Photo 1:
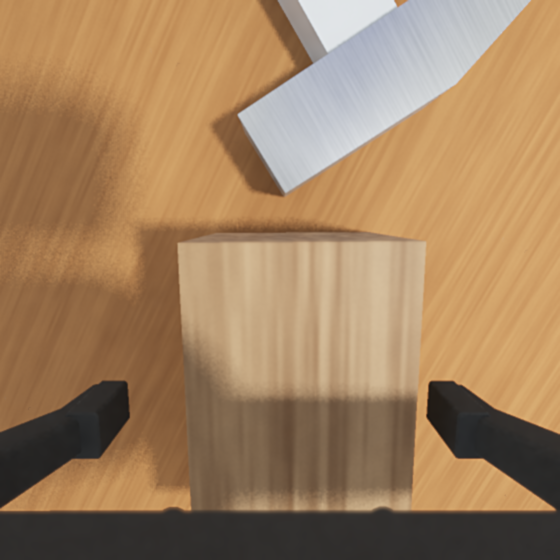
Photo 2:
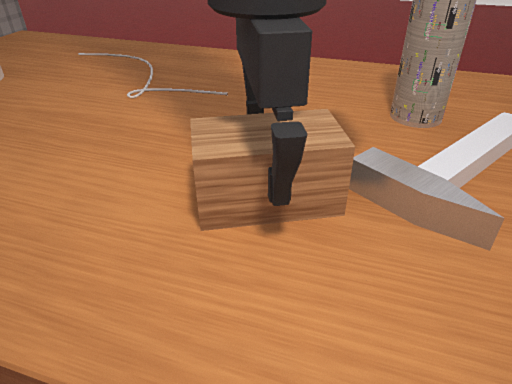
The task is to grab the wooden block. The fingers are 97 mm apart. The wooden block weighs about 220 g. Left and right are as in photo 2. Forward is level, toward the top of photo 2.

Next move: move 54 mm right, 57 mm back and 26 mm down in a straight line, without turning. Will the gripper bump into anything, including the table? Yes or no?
Yes
